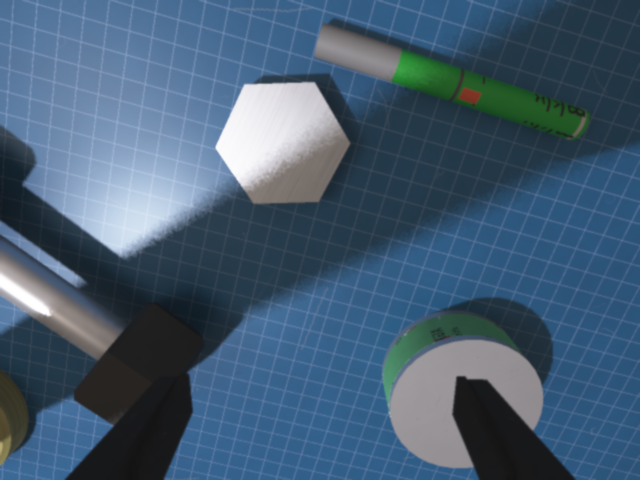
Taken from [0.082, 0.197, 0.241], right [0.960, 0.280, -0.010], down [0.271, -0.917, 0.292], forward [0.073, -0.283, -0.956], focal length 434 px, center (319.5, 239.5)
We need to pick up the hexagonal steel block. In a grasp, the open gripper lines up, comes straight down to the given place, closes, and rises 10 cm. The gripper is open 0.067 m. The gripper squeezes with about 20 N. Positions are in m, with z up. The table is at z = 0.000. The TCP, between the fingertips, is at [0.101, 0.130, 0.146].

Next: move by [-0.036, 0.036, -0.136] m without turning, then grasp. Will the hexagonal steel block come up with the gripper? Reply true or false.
false
